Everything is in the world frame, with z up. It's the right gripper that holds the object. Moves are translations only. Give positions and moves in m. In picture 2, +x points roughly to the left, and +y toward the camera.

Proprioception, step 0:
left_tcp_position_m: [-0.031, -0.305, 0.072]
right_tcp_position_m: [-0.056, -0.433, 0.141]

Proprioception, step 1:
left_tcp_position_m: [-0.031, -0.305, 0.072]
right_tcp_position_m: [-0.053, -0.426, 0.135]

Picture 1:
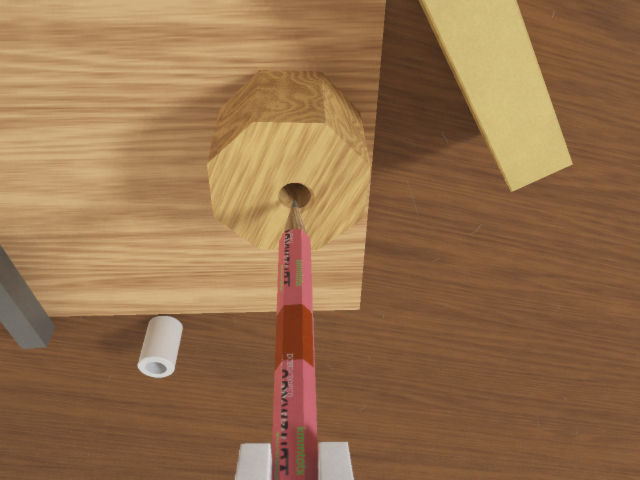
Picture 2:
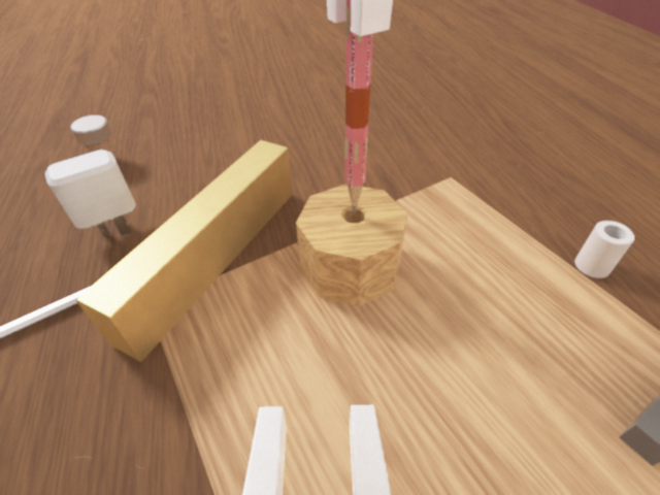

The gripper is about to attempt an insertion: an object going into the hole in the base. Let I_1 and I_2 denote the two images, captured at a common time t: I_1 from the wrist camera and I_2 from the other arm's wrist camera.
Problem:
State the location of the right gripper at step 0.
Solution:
[-0.056, -0.433, 0.141]
